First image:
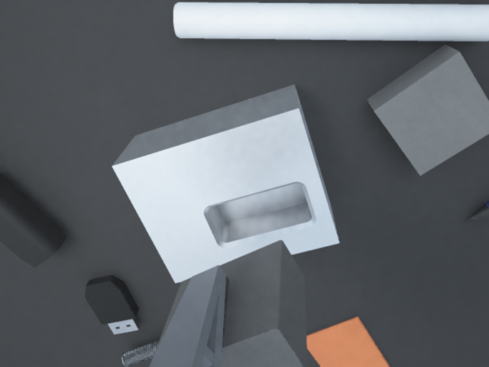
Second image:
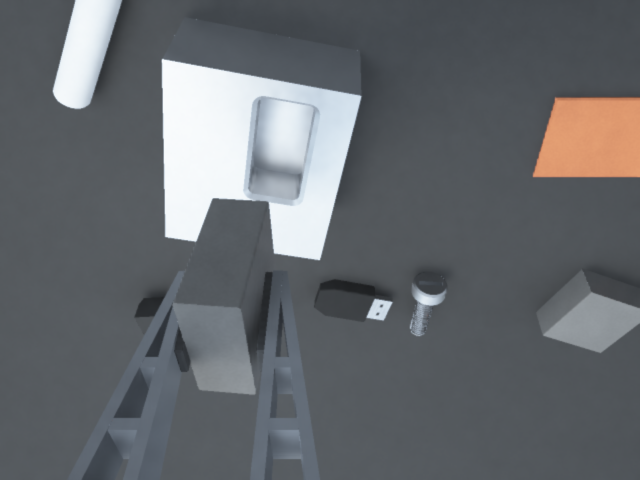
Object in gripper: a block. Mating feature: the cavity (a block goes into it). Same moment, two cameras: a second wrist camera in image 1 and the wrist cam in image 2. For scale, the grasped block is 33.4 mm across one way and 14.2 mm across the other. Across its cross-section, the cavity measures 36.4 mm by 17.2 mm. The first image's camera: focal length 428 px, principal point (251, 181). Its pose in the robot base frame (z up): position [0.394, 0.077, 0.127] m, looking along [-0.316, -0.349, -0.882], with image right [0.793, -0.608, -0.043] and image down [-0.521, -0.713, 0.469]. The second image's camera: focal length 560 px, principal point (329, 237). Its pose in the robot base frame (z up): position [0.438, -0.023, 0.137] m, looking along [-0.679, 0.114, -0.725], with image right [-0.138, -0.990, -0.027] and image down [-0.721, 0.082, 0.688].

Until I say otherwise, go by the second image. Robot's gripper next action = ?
Swing the block's tail end 4 deg right, pivoting on its leading end. Roll it 11 deg clockwise, as seen from its tail end. Shift the block 4.5 mm right and 2.9 mm toward the camera. Then guide it straight in.
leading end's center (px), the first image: (241, 279)
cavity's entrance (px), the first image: (259, 216)
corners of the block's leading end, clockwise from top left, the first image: (180, 281), (281, 238), (305, 277), (205, 316)
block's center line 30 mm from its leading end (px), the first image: (226, 364)
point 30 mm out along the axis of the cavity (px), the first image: (257, 268)
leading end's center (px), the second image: (247, 247)
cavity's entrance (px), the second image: (279, 155)
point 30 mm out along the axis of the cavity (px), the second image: (269, 219)
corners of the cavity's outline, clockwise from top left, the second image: (257, 99), (316, 109), (298, 203), (247, 195)
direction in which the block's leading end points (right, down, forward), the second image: [0.09, -0.70, 0.71]
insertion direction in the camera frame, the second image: [0.03, -0.69, 0.72]
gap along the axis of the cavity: 39.2 mm
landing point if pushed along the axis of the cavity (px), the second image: (263, 160)
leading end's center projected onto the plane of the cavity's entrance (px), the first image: (248, 208)
